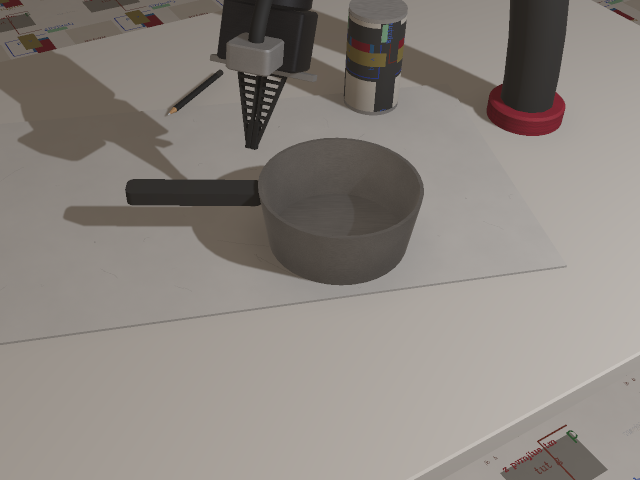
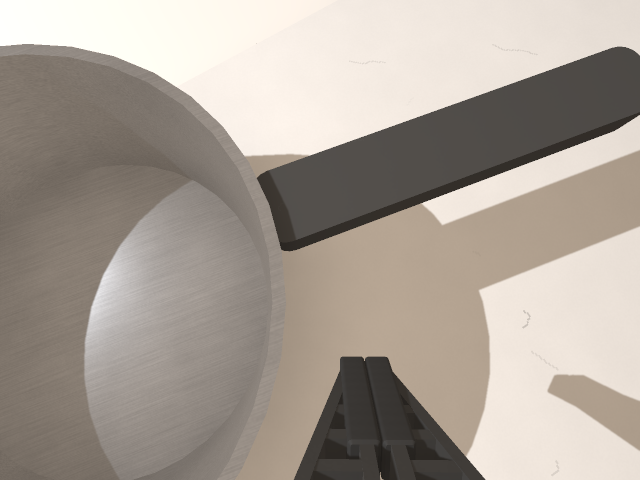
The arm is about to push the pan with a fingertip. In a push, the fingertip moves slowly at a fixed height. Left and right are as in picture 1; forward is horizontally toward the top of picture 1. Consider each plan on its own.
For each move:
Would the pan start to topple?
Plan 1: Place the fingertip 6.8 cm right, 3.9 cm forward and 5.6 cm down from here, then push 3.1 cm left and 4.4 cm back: No
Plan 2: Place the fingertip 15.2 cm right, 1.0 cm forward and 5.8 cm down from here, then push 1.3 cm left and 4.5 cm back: No
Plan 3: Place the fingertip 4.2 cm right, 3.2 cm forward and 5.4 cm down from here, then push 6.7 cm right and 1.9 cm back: No
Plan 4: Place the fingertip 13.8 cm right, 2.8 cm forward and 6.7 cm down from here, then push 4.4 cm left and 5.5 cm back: No
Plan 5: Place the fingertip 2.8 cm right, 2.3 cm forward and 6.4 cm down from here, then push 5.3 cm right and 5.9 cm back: No
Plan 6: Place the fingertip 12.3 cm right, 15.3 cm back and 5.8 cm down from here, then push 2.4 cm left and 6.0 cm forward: No
